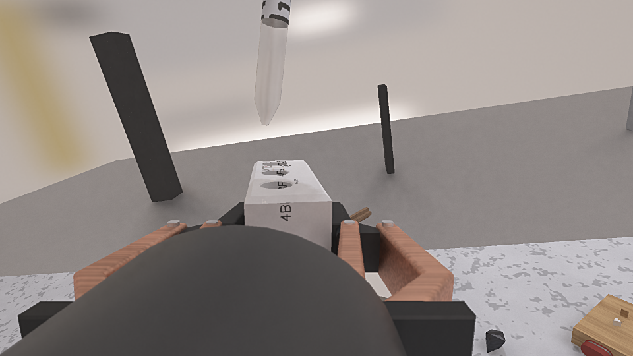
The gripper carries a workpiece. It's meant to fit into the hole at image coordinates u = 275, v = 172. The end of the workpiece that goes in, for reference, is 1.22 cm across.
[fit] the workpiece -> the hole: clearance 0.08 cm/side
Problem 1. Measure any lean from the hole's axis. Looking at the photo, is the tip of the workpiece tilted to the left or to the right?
To the left.
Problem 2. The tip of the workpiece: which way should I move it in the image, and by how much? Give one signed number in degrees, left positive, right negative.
-7°
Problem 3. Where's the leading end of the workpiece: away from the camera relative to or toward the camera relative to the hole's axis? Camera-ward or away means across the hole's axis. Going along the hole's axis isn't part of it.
Toward
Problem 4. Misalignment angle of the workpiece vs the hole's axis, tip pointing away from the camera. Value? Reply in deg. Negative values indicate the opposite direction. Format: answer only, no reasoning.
-3
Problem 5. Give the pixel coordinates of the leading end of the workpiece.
[265, 125]
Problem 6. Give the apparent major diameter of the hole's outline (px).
27 px
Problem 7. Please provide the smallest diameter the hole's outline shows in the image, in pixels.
6 px
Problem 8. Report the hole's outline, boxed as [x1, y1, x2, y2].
[261, 169, 288, 175]
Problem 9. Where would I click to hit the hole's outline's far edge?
[275, 169]
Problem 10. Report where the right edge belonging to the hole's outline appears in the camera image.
[288, 171]
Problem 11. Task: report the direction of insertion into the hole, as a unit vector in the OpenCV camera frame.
[-0.01, 0.97, 0.23]
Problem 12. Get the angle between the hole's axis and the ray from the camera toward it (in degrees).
78 degrees
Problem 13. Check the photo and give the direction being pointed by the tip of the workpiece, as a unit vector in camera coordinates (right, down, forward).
[-0.13, 0.98, 0.17]
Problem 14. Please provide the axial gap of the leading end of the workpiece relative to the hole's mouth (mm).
25 mm
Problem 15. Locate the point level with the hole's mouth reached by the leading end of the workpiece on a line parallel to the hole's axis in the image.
[266, 175]
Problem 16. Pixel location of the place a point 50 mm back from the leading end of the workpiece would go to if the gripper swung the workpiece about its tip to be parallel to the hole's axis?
[261, 8]
